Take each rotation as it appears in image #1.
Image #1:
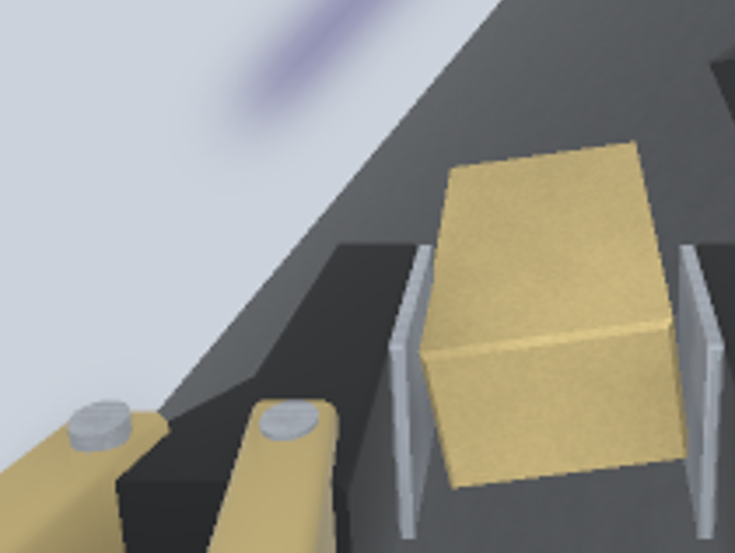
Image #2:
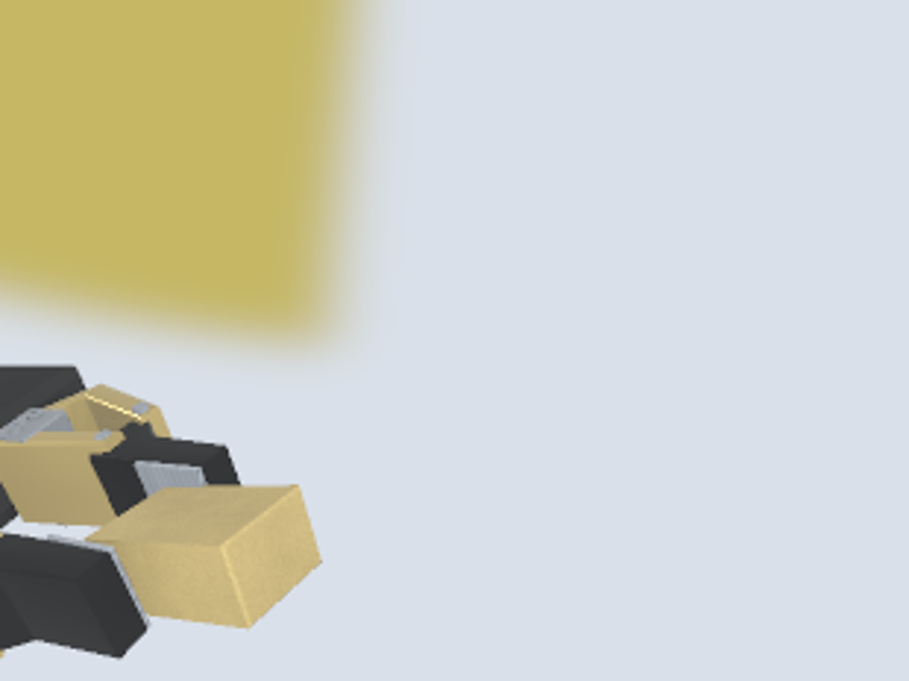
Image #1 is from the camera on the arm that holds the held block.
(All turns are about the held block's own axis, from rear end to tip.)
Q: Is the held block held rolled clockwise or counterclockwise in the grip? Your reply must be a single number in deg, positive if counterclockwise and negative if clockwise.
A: 8
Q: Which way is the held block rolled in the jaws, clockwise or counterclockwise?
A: counterclockwise
